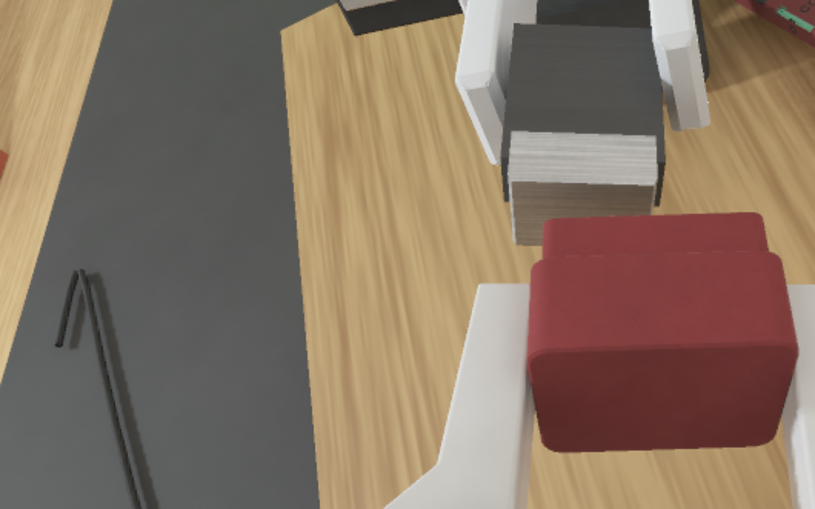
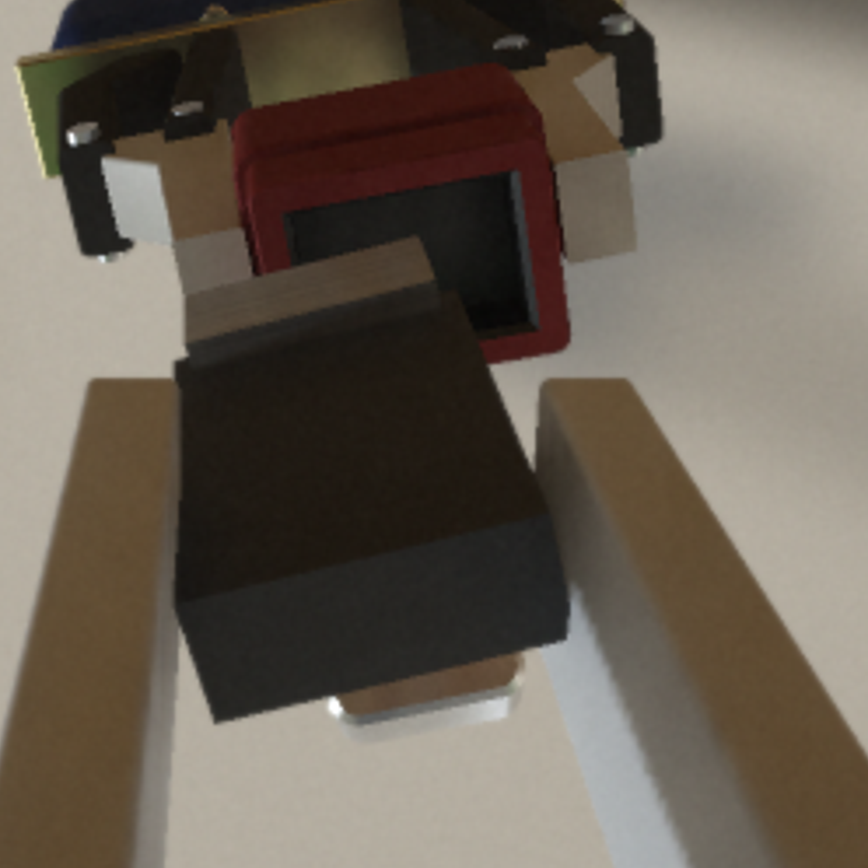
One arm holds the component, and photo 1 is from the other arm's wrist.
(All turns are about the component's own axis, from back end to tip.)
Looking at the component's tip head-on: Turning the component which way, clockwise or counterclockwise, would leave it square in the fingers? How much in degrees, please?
counterclockwise, 15°
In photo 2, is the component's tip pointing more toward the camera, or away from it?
away
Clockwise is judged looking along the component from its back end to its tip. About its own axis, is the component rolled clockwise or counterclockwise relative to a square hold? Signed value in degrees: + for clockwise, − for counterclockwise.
-15
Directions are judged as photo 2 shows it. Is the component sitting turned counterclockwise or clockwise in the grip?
counterclockwise
